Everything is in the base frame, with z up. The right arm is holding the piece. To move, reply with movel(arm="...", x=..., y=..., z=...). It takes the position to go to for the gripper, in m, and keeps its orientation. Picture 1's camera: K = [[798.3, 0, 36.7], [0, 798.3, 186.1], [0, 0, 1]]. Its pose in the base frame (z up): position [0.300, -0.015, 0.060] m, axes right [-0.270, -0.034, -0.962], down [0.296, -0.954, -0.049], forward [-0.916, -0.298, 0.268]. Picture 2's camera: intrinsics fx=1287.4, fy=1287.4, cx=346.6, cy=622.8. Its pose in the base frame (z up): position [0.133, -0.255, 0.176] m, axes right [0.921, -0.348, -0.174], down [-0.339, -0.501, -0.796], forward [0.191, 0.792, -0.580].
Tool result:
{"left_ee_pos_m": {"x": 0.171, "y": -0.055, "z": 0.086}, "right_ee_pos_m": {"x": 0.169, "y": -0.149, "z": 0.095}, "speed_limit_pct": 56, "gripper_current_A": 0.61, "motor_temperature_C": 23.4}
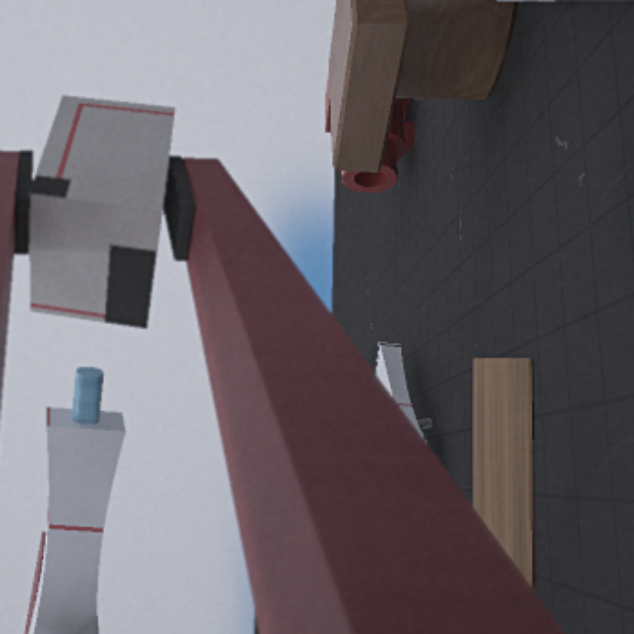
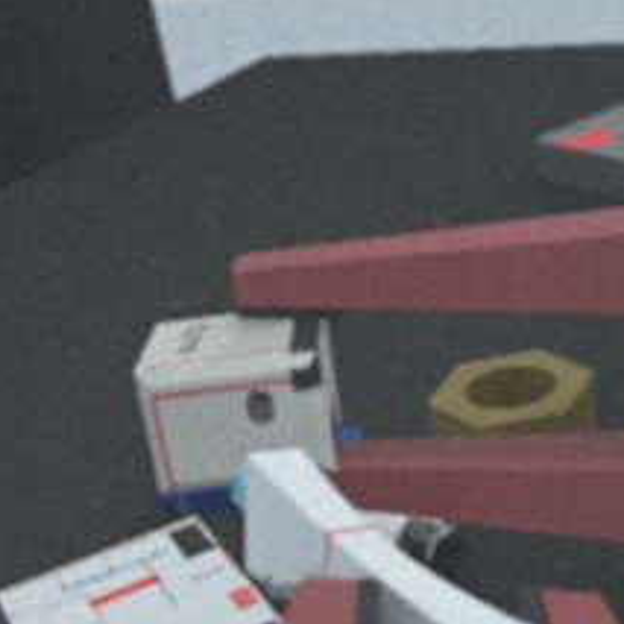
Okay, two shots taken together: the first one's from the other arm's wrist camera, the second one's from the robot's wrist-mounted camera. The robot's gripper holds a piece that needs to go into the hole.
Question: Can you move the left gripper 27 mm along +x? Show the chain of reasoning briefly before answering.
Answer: Now at {"x": 0.171, "y": -0.055, "z": 0.086}
Move by {"x": 0.027, "y": 0.000, "z": 0.000}
x: 0.171 + 0.027 = 0.198
y: -0.055 + 0.000 = -0.055
z: 0.086 + 0.000 = 0.086
So: movel(arm="left", x=0.198, y=-0.055, z=0.086)
